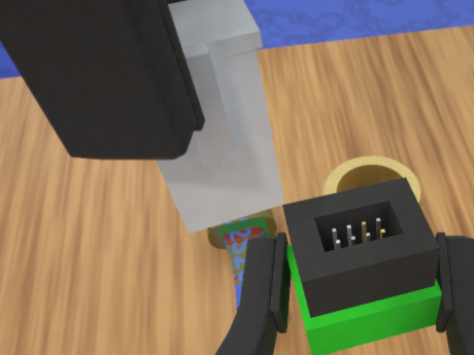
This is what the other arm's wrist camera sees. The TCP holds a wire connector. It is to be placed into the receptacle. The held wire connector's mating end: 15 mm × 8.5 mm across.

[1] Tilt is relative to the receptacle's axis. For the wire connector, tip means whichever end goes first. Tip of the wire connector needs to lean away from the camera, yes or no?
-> No
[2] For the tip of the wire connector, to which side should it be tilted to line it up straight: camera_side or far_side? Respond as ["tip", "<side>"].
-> ["tip", "camera_side"]
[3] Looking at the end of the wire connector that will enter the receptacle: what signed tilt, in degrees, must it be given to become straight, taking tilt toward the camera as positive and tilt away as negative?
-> 3°
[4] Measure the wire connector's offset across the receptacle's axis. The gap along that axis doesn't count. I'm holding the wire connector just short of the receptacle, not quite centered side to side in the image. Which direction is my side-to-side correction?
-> Rightward.
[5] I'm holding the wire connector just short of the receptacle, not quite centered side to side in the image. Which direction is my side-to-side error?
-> Leftward.
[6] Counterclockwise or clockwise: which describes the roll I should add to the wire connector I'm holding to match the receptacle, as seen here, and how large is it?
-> Clockwise, 7°.
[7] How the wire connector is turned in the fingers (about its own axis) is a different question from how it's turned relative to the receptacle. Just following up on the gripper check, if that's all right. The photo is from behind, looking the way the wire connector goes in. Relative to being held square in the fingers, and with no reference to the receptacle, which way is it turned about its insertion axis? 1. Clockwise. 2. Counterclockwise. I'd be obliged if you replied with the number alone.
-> 2
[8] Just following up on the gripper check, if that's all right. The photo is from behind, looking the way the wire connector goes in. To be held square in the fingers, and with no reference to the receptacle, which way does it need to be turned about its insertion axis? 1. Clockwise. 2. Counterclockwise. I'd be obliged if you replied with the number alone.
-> 1
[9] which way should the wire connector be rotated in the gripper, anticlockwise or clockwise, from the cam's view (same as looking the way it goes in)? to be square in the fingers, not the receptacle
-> clockwise
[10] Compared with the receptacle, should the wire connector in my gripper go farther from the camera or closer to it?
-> It should go farther from the camera.
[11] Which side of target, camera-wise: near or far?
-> Near.
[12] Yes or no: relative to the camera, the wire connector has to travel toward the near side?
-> No
